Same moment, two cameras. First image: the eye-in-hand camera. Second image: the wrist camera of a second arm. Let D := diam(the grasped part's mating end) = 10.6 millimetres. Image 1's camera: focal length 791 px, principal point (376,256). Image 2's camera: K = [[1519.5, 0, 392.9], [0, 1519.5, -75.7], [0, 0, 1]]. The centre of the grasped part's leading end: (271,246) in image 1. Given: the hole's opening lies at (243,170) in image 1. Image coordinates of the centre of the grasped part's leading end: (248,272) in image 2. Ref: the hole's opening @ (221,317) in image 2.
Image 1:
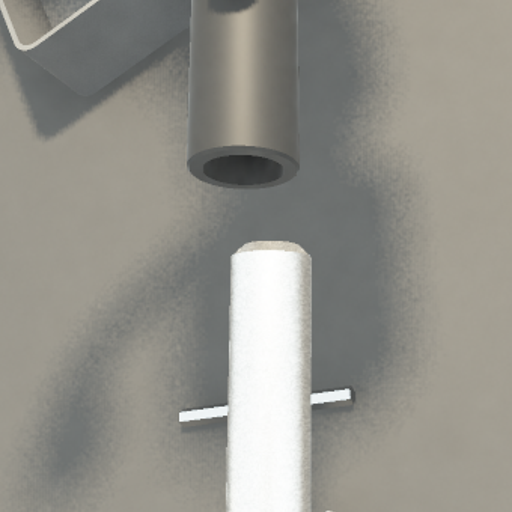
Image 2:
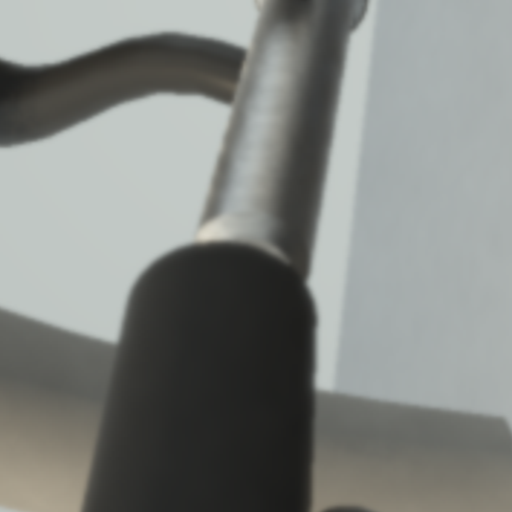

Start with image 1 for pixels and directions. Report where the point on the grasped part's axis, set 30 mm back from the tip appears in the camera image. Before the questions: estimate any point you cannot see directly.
(269,479)
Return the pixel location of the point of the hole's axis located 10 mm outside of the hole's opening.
(243,241)
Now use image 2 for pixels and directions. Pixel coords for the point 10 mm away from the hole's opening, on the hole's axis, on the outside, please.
(231,242)
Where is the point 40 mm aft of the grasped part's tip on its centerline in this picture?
(300,42)
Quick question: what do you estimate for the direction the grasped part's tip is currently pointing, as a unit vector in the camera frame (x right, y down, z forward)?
[-0.06, 0.43, -0.90]
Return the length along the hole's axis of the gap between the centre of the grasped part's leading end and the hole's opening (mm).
10.5 mm
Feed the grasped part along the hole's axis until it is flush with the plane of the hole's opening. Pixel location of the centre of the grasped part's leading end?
(240,353)
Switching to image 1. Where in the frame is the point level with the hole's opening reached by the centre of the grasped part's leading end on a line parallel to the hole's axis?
(271,172)
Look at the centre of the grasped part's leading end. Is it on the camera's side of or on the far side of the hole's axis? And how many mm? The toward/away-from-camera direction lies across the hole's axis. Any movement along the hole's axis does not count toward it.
far side, 0.4 mm
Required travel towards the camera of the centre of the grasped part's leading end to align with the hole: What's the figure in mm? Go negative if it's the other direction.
+0.4
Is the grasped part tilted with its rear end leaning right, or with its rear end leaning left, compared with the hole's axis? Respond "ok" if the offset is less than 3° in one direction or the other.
ok
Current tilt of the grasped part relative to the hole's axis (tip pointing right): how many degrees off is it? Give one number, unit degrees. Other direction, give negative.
+1
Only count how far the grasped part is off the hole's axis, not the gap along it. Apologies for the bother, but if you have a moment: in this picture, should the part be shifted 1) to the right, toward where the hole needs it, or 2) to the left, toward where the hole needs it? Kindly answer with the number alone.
2
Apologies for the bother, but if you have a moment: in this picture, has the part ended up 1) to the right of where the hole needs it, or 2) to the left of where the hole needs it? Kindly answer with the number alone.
1
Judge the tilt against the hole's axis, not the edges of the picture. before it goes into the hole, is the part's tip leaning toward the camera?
yes
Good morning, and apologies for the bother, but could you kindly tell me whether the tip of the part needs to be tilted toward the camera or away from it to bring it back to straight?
Away
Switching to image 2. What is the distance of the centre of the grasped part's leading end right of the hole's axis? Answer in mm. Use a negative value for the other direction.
+1.8
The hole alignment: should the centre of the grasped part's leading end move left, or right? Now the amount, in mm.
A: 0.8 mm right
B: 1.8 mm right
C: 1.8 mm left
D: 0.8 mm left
C
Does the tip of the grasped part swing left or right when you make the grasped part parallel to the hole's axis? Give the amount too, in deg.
right, 4°
